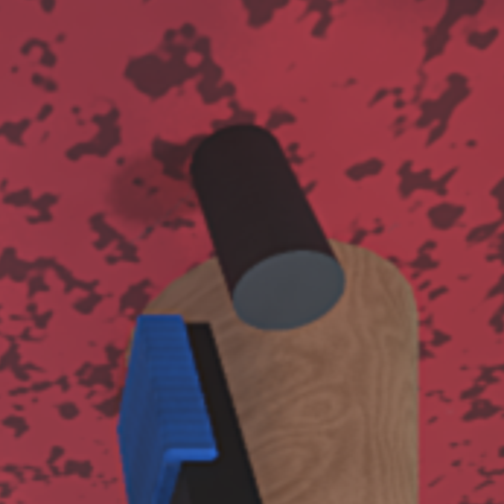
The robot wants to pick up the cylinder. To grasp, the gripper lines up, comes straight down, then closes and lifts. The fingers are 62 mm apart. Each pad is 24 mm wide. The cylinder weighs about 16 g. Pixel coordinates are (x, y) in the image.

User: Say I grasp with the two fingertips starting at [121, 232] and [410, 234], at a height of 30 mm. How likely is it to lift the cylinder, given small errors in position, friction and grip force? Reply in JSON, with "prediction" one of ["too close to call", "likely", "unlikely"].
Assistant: {"prediction": "likely"}
